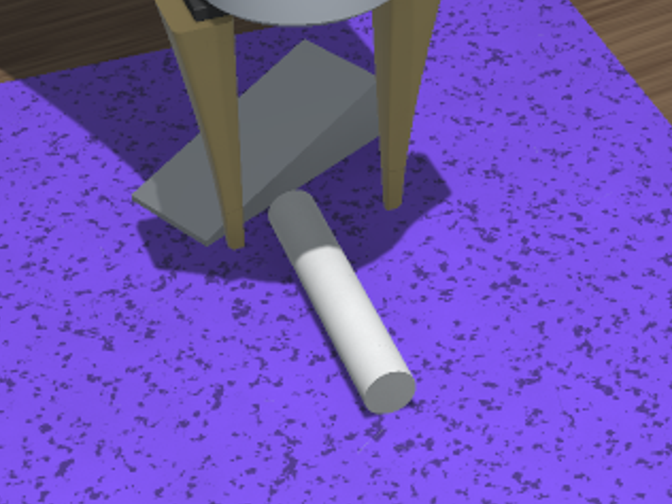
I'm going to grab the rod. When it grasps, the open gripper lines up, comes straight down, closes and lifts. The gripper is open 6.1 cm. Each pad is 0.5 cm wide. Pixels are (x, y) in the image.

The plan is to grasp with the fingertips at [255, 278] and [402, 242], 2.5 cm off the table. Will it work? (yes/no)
no
